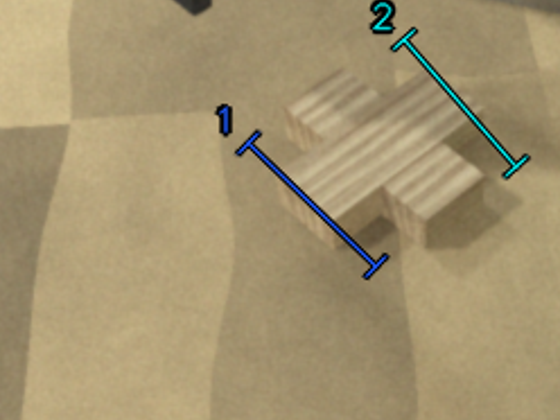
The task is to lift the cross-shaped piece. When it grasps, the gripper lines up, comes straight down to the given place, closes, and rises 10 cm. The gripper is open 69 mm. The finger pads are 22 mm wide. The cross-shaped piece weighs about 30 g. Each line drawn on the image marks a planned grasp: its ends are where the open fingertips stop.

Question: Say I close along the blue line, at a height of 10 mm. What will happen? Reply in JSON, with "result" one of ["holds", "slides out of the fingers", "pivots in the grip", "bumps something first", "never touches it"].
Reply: {"result": "holds"}
